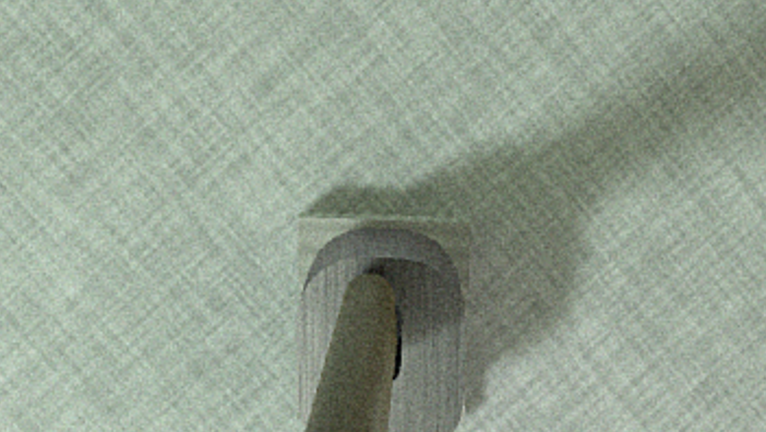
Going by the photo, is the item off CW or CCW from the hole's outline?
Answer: It's off 4° CCW.
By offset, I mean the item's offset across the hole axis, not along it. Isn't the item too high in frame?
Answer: Yes
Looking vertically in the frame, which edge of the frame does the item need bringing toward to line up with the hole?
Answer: The bottom edge
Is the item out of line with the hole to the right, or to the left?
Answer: left
